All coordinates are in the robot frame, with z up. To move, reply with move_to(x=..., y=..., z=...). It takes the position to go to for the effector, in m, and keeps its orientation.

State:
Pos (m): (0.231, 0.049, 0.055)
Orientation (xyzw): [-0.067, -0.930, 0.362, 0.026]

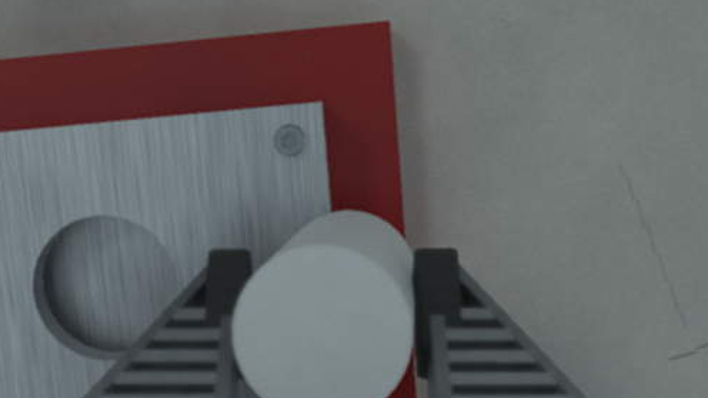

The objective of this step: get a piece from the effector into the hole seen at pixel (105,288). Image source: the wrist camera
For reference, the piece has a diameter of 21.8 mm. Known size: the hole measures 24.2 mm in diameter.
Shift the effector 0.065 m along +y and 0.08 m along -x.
move_to(x=0.151, y=0.114, z=0.055)
